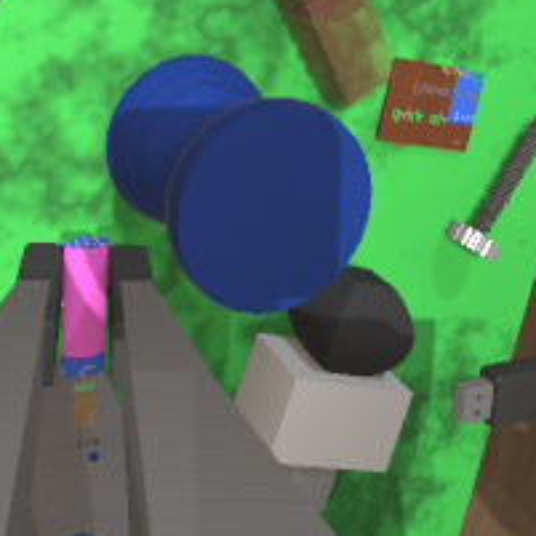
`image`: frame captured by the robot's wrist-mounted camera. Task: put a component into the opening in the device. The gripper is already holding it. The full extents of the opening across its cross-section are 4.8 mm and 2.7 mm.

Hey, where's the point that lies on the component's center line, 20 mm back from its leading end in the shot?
(83, 331)

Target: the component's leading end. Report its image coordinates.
(80, 423)

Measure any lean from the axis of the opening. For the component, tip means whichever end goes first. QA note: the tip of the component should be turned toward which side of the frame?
Right

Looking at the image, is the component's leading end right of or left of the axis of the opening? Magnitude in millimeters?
left, 1.3 mm

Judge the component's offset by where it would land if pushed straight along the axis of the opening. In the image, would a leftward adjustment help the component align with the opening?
No

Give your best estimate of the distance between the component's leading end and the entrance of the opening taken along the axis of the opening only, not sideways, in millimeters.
1.4 mm

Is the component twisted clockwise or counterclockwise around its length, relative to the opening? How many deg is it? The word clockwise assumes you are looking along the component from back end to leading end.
Hard to tell from this view: probably between 23 degrees clockwise and 17 degrees counterclockwise. I'd look again from closer, or from another side.

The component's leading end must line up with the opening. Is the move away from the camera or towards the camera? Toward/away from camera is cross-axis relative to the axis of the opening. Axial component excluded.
towards

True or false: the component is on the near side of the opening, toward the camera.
False

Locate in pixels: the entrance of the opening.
(87, 442)
